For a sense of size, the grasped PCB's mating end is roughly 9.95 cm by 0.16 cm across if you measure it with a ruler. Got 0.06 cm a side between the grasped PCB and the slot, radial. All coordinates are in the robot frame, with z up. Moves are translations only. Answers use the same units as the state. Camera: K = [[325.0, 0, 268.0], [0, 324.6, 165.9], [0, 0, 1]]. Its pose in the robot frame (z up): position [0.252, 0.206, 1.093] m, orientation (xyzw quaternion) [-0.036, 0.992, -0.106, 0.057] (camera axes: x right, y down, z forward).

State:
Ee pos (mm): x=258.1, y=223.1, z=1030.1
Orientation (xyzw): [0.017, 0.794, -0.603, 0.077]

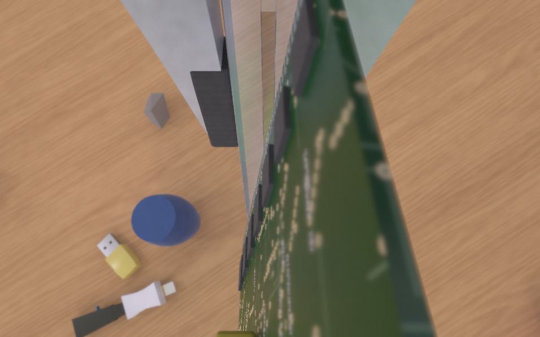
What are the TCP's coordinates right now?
x=258.1, y=223.1, z=1030.1
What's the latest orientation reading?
[0.017, 0.794, -0.603, 0.077]
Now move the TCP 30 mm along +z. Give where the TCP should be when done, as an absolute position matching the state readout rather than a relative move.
x=258.1, y=223.1, z=1060.1
